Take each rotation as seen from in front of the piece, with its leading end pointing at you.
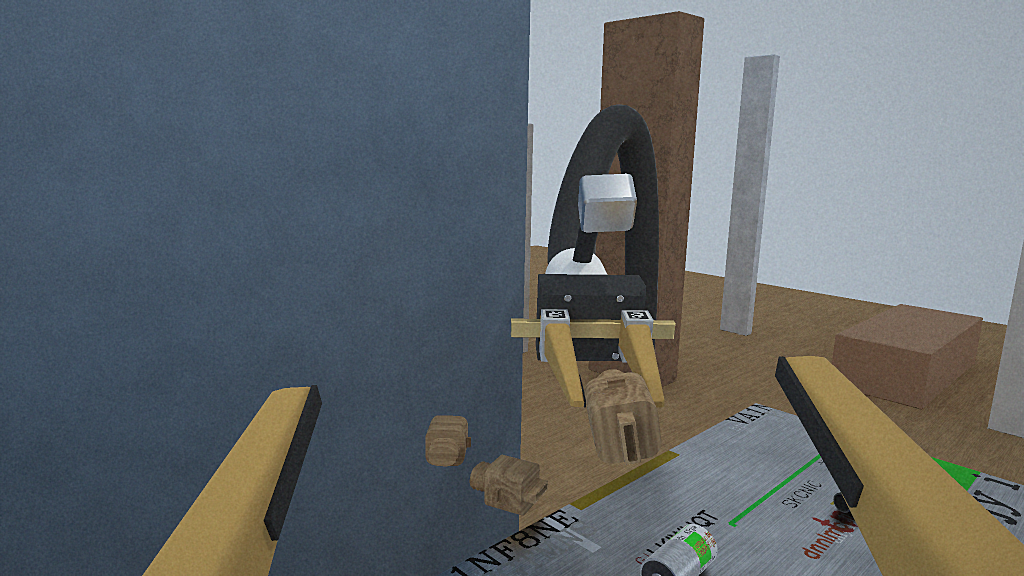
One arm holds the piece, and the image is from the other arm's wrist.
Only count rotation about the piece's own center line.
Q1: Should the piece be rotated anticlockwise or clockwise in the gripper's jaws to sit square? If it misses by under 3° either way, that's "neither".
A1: Clockwise
